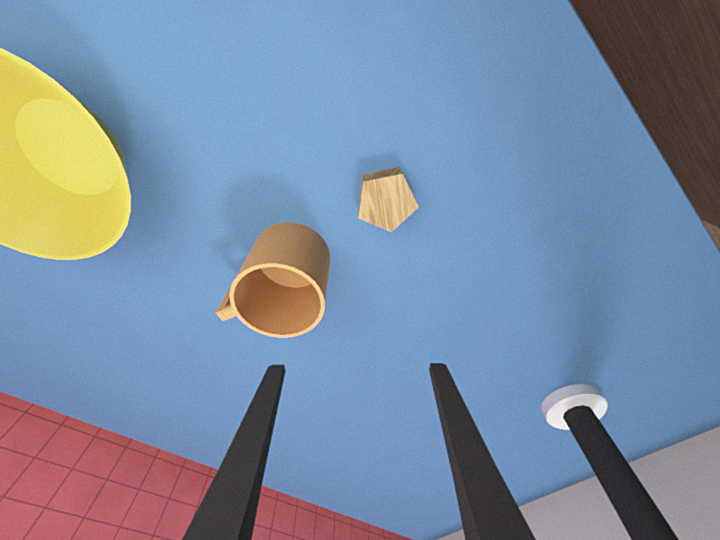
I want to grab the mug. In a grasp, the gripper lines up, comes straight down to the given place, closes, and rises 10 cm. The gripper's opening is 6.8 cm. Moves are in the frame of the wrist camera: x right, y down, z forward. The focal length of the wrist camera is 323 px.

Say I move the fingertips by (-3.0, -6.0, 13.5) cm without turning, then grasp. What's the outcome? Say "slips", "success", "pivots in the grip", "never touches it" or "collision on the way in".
collision on the way in

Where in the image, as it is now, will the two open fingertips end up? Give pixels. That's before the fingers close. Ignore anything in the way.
(286, 253) and (363, 253)
